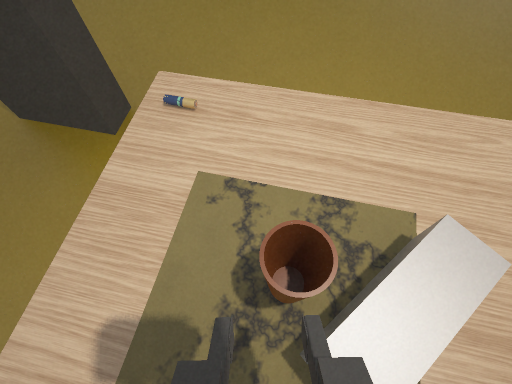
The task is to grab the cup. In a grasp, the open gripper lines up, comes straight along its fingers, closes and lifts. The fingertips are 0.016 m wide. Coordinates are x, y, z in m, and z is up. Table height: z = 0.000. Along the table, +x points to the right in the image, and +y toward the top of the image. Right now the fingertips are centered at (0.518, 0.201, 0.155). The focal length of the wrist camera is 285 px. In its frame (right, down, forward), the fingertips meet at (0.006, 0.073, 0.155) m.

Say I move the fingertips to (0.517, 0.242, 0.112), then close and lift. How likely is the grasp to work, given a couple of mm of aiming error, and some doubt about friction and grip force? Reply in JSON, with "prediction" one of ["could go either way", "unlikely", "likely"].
{"prediction": "could go either way"}

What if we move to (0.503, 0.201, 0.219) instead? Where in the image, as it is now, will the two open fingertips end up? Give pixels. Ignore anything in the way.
(172, 317) and (279, 315)
